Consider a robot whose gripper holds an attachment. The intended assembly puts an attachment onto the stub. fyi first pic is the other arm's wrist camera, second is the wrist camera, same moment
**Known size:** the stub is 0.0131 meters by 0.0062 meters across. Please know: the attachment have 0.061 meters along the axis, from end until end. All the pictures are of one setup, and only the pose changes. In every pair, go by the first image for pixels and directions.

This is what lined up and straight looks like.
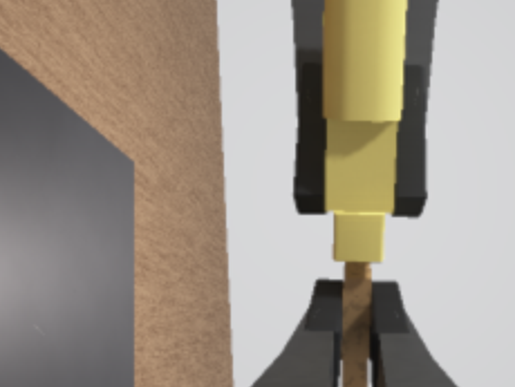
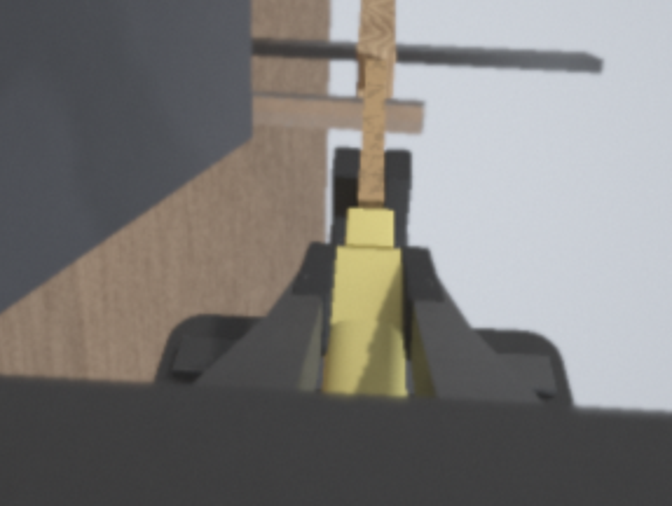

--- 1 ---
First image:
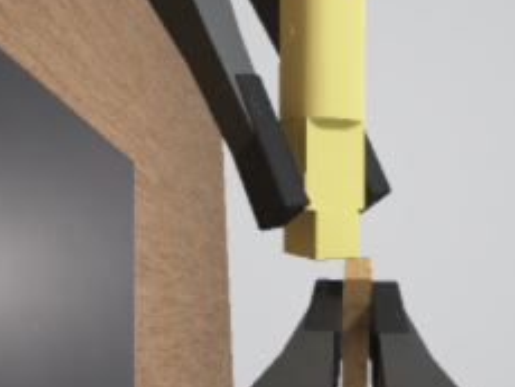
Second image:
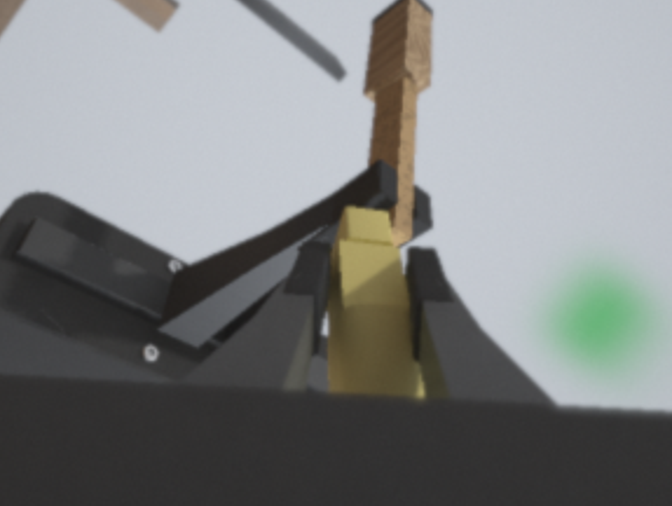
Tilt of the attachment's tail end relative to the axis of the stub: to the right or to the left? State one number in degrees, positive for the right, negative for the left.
-1

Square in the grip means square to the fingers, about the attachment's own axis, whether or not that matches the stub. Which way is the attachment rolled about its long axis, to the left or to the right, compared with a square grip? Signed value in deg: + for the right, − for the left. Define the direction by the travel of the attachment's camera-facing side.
-12

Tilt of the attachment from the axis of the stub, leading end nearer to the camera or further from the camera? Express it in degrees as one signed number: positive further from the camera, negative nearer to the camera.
-15
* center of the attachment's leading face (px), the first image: [319, 255]
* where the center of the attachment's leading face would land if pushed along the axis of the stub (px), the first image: [319, 266]

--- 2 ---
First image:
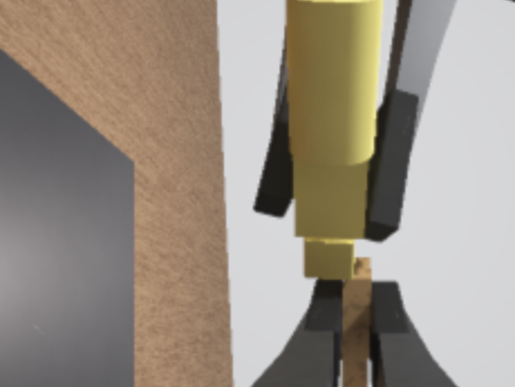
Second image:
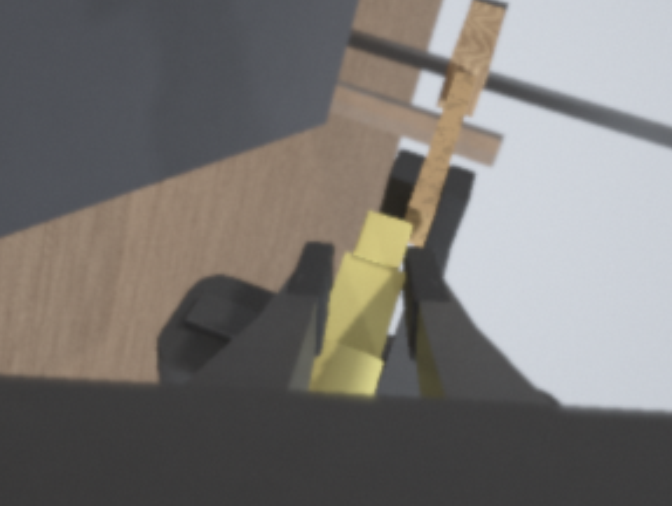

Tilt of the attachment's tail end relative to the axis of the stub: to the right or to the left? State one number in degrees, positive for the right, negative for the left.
+1

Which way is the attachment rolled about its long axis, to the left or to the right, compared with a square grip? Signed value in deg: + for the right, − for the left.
-2

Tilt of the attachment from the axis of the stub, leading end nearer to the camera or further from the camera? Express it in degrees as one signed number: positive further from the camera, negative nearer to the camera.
+21
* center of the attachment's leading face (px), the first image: [330, 253]
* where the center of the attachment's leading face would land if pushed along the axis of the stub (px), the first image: [330, 266]

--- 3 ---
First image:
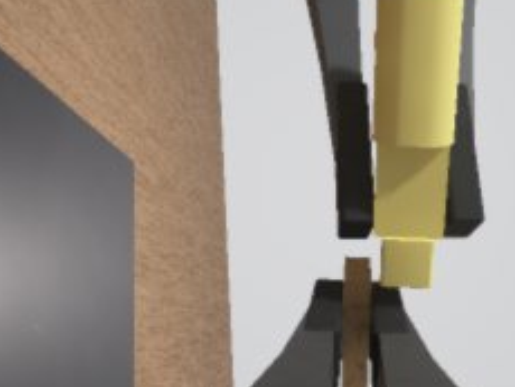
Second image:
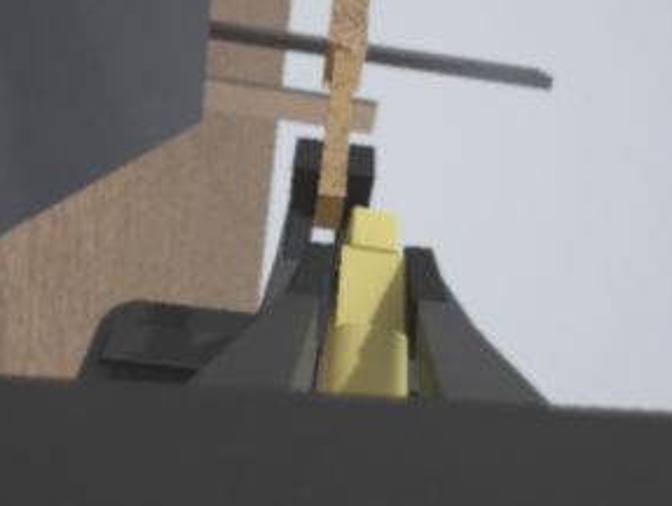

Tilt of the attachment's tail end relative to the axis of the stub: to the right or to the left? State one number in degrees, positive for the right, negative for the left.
0

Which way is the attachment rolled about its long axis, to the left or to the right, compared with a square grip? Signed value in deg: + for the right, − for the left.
-10

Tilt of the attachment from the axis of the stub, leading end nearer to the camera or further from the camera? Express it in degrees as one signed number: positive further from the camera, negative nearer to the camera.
+2
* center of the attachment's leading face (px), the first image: [404, 270]
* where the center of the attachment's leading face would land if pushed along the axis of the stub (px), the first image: [404, 275]
